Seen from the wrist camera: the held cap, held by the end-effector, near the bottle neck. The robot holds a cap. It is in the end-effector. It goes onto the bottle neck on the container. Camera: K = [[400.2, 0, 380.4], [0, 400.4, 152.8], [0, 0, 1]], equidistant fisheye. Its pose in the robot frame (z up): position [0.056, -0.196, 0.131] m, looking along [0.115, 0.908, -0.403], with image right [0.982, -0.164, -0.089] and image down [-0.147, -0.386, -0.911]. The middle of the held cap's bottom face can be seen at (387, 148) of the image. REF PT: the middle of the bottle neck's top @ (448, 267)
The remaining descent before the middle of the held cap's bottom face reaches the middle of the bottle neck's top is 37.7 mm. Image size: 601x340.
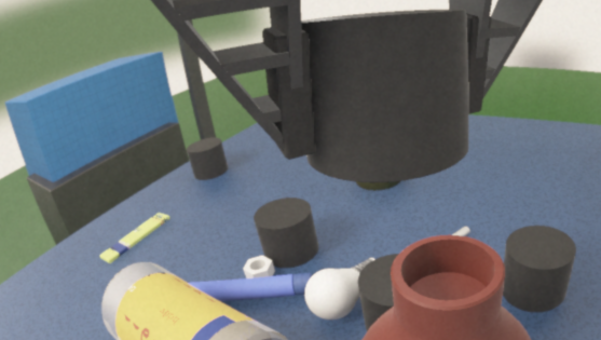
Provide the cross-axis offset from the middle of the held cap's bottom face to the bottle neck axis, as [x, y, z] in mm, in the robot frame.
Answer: [13.8, -1.6, 0.0]
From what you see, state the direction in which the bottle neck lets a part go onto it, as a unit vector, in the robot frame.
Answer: [0.00, 0.00, -1.00]
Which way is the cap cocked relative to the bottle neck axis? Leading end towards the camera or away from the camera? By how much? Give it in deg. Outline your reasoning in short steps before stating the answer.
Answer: Leading end at (387, 148)
30 mm back along its center line: (377, 15)
If it were straight, that would be at (375, 16)
The difference has a component of 0.7 px away from the camera
At about 0.5 px/mm, that's 0.7 / 0.5 = 1.4 mm
Its tail end leans asin(1.4 / 30) = 3° that way, so its leading end points towards the camera
Answer: Towards, 3°
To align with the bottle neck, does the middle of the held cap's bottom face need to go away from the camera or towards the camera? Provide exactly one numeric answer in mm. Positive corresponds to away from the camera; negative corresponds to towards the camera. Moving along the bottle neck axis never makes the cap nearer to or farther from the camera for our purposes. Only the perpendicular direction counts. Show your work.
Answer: Leading end at (387, 148), bottle neck at (448, 267)
Gap along the axis ≈ 37.7 mm
Pushed straight on, it lands at (398, 273)
Its miss has a component of 3.6 px towards the camera
Scale that way ≈ 2.33 px/mm
Offset = 3.6 / 2.33 = 1.5 mm
Answer: 1.5
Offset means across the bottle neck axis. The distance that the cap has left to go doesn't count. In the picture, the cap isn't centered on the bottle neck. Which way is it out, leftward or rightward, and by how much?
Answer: Leftward, 13.8 mm
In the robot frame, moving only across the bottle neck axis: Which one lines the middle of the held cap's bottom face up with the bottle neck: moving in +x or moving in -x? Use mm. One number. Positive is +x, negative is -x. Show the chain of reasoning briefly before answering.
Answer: Move right ≈ 13.8 mm, along [0.97, -0.23, 0.00]
Move away from the camera ≈ 1.5 mm, along [0.23, 0.97, 0.00]
x: 13.8 × 0.97 + 1.5 × 0.23 = 13.7 mm
Answer: 13.7
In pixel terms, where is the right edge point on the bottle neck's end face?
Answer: (502, 263)
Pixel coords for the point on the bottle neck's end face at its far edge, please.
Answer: (444, 235)
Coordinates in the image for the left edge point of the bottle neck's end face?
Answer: (393, 269)
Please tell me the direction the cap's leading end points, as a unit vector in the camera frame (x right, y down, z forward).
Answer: [0.07, 0.93, 0.36]
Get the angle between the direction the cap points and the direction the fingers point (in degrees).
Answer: 10°
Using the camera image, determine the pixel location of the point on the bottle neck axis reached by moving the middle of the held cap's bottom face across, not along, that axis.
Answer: (446, 142)
